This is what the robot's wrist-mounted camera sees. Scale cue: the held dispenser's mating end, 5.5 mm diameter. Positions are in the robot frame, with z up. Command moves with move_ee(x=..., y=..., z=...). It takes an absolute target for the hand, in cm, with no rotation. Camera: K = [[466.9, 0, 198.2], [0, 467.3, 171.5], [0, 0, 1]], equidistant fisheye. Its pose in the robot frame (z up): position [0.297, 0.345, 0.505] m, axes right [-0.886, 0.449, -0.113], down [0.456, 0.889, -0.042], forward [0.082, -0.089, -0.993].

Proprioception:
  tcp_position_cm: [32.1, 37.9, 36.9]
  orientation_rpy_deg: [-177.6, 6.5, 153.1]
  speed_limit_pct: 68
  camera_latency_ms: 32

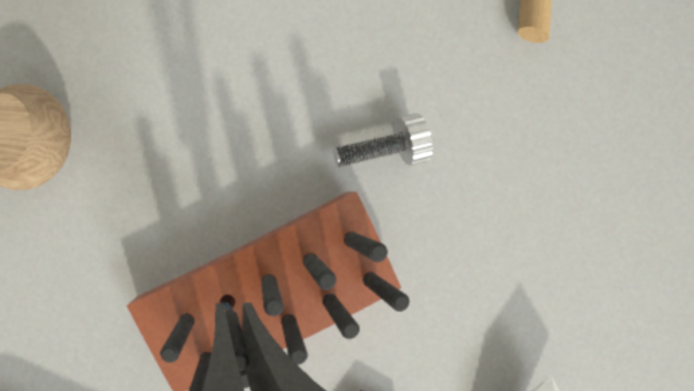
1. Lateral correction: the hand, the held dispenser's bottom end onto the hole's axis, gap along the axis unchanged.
move_ee(x=32.0, y=37.9, z=36.9)
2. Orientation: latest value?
[-177.6, 6.5, 153.1]
